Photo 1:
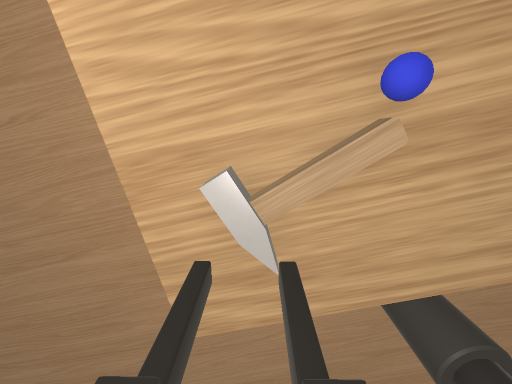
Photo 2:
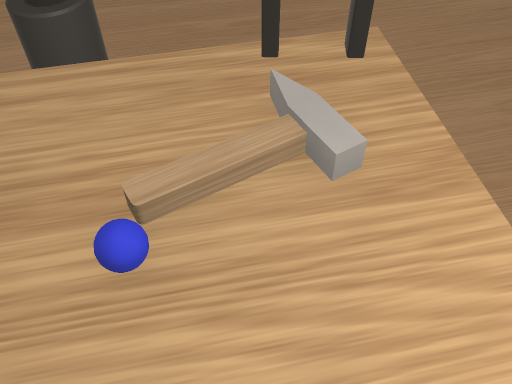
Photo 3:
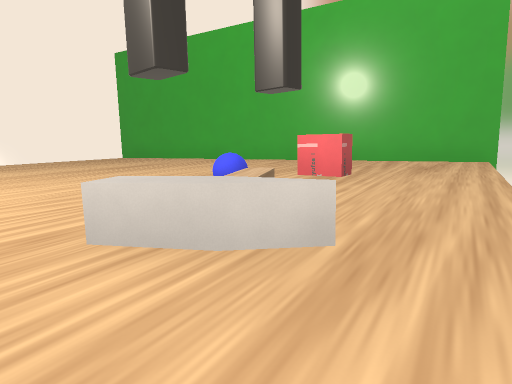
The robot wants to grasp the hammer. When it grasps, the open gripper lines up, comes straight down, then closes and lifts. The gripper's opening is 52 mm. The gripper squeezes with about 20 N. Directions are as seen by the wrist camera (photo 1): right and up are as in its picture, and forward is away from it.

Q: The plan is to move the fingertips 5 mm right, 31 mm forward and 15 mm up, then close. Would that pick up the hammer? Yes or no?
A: No
